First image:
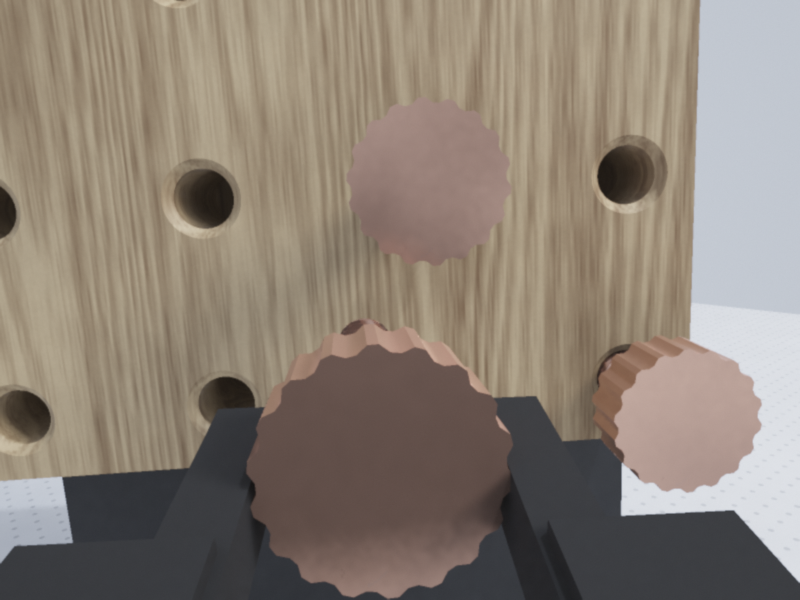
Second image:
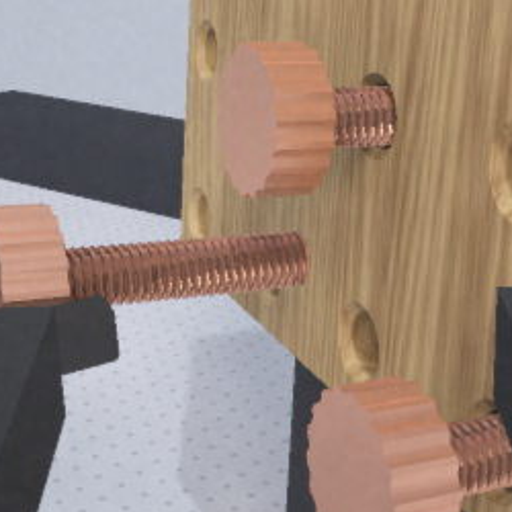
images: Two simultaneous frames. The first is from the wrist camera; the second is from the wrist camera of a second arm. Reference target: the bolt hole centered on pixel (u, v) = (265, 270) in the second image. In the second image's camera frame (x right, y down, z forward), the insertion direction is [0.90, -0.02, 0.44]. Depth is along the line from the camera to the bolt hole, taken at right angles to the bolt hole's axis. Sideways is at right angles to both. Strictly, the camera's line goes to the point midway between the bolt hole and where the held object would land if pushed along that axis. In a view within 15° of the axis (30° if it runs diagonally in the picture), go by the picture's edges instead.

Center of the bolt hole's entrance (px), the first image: (224, 406)
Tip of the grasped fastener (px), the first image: (364, 344)
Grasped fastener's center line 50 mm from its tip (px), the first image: (376, 427)
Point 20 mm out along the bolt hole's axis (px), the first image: (199, 441)
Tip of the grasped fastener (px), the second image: (298, 258)
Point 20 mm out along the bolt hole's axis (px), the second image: (187, 278)
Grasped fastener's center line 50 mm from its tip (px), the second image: (62, 279)
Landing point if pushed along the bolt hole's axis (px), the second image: (332, 255)
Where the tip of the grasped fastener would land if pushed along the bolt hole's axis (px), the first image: (365, 335)
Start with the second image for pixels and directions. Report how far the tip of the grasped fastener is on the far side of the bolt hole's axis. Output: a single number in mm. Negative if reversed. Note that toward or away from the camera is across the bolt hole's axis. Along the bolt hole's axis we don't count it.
-36.4
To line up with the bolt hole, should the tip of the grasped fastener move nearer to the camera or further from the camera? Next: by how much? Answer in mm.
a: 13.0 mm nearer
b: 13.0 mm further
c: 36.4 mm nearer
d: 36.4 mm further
d
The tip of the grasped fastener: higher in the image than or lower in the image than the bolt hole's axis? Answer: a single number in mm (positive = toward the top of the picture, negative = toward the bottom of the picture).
+2.0
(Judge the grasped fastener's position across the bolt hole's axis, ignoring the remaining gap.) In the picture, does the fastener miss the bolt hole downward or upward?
It misses upward in the picture.
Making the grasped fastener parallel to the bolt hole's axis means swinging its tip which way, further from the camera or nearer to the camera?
Nearer
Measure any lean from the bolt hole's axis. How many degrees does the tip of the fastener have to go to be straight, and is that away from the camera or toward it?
3°, toward the camera
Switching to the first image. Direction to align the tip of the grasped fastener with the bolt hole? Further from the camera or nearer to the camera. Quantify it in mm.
Further, 28.8 mm
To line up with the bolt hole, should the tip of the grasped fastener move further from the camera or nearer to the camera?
Further
